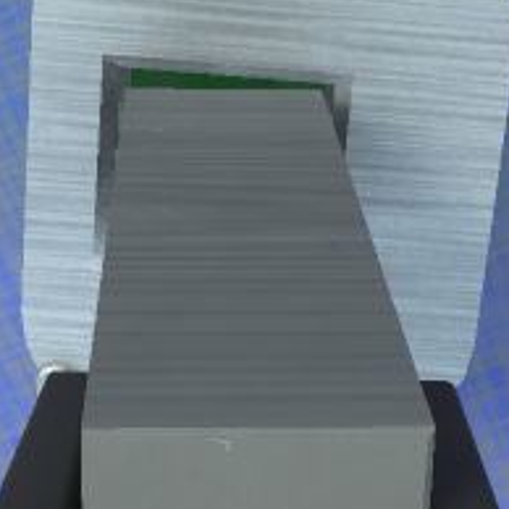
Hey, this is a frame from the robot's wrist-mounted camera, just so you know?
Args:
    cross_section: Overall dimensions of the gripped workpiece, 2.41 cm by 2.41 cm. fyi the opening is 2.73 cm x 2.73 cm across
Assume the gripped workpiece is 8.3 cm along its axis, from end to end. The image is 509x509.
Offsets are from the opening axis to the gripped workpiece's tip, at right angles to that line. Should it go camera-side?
No.
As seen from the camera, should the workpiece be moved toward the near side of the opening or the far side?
far
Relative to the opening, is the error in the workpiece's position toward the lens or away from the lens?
Toward the lens
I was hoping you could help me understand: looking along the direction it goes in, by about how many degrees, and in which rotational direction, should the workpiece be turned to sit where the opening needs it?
3.4° clockwise
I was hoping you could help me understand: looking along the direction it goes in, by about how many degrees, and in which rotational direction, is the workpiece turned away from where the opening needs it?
3.4° counterclockwise
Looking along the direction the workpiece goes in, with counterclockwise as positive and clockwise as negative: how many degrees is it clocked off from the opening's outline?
3.4°
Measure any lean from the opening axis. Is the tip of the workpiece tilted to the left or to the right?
The tip is tilted to the left.
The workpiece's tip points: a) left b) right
a
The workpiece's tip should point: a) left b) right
b
